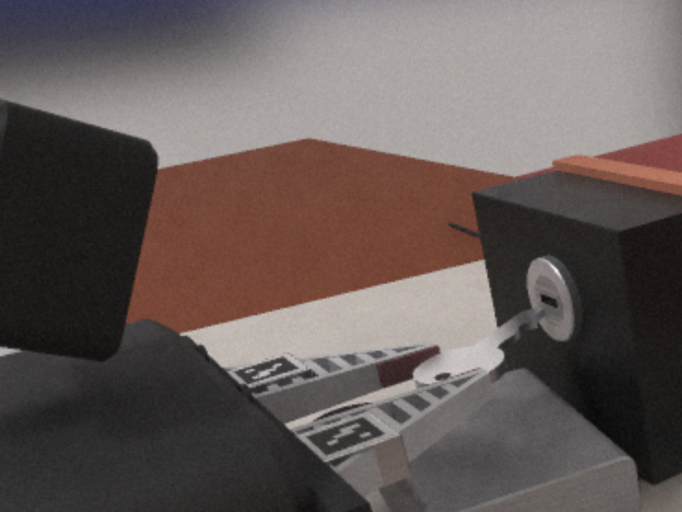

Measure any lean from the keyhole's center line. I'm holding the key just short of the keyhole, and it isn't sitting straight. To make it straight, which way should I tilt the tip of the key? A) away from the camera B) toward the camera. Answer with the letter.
B
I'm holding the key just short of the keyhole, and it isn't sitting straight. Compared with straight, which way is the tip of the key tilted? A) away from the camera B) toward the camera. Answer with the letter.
A
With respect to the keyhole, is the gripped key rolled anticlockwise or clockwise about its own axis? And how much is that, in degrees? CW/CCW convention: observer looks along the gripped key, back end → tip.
Can't tell exactly from this view: somewhere between 3.0° clockwise and 26.0° anticlockwise. A closer look or another angle would help.
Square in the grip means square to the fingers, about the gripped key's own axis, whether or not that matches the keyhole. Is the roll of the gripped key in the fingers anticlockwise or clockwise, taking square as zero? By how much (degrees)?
Unclear from this view: somewhere between 21.0° clockwise and 8.0° anticlockwise. A closer look or another angle would help.
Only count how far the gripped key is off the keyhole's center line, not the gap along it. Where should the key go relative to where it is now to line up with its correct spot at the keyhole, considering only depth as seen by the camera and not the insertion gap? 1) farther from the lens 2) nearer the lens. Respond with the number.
2
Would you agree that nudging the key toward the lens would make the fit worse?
No
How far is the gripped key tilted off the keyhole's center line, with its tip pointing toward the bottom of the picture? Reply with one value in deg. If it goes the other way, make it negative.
-11.4
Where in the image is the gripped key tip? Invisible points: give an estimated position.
(541, 311)
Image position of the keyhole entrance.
(549, 300)
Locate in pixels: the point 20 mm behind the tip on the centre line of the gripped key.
(499, 342)
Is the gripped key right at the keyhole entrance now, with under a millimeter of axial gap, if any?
Yes
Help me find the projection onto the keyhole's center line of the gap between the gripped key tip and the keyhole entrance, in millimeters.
0.7
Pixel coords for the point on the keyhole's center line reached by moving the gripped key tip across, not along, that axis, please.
(546, 301)
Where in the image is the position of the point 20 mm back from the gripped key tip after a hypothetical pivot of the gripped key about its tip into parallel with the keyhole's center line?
(474, 333)
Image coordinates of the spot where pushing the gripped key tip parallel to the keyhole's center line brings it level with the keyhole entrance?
(543, 310)
